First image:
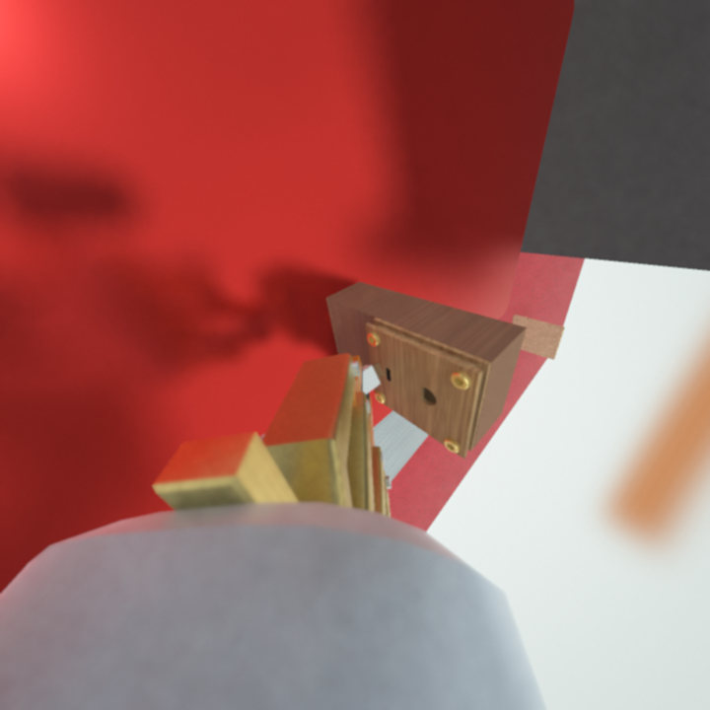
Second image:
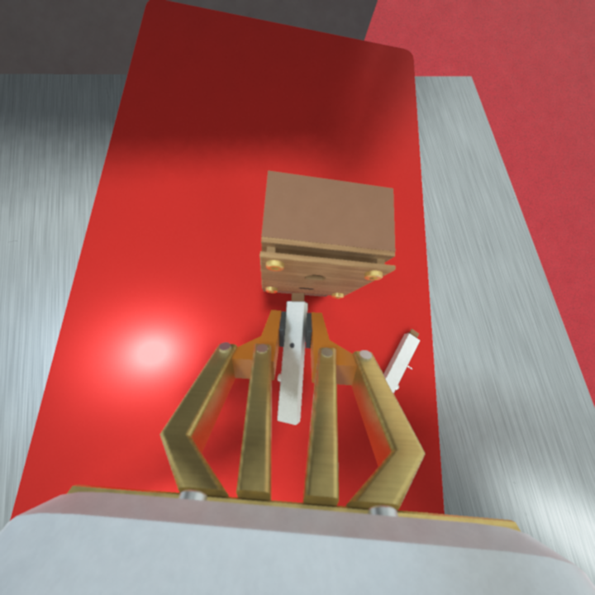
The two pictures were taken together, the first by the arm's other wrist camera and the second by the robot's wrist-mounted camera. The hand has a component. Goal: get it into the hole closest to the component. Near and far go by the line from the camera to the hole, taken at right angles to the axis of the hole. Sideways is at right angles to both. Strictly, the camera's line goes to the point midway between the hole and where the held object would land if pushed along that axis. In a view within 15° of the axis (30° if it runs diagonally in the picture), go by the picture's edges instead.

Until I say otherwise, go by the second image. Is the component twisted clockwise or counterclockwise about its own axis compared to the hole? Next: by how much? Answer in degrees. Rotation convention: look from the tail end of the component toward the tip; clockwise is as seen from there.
28° counterclockwise

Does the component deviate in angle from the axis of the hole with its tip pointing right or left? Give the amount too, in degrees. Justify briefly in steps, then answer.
Tip at [298, 293]
50 mm back along its center line: [290, 392]
If it were straight, that would be at [292, 392]
The difference has a component of 1.4 px left
At about 2.04 px/mm, that's 1.4 / 2.04 = 0.7 mm
Its tail end leans asin(0.7 / 50) = 1° that way, so its tip points right
Answer: 1° right

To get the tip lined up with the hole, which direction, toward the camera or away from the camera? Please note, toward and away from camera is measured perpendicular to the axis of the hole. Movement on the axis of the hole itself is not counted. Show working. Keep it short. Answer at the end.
The second image: tip at [298, 293], hole at [306, 288]
The first image: tip at [380, 368], hole at [388, 374]
Let g be the gap along the axis, d the offset away from the second image's camera, and s the offset to the right in the second image
s ≈ -4.1 mm
In the second image it looks 2.6 mm out along the axis: 0.97 g + 0.23 d = 2.6
In the first image it looks -4.4 mm across the axis (down is positive): -0.68 d + 0.74 s = -4.4
Solving: g = 2.2 mm, d = 2.0 mm
Answer: toward

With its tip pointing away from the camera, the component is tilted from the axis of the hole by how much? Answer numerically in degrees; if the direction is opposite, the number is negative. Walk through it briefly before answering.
Tip at [298, 293]
50 mm back along its center line: [290, 392]
If it were straight, that would be at [292, 392]
The difference has a component of 0.0 px toward the camera
At about 0.49 px/mm, that's 0.0 / 0.49 = 0.0 mm
Its tail end leans asin(0.0 / 50) = 0° that way
Answer: 0

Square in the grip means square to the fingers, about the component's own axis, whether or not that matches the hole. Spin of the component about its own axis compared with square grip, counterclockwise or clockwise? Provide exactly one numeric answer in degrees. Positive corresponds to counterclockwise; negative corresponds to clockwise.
21
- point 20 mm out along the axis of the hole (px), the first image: [357, 398]
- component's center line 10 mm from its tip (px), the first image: [365, 379]
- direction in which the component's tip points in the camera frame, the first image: [0.76, -0.46, 0.46]
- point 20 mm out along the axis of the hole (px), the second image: [304, 326]
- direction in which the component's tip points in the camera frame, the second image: [0.08, -0.98, 0.20]
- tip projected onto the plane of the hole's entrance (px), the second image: [298, 289]
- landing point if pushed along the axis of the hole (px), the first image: [383, 366]
